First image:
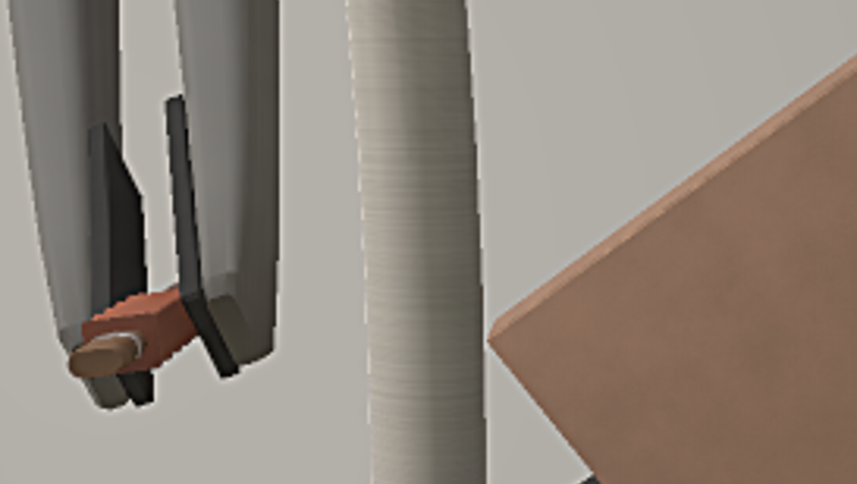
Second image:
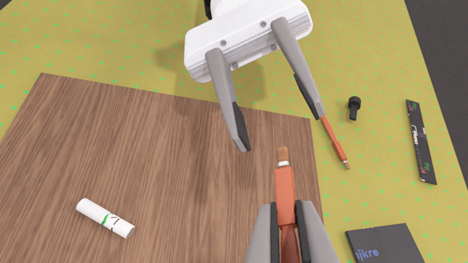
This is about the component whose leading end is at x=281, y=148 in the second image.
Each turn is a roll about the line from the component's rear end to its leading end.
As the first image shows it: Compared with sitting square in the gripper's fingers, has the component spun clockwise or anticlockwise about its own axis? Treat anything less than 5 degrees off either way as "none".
clockwise

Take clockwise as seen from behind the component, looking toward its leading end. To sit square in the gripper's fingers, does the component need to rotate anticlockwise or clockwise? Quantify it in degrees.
clockwise, 11 degrees

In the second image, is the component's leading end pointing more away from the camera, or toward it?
away

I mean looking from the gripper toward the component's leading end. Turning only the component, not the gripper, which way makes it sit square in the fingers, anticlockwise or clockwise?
clockwise
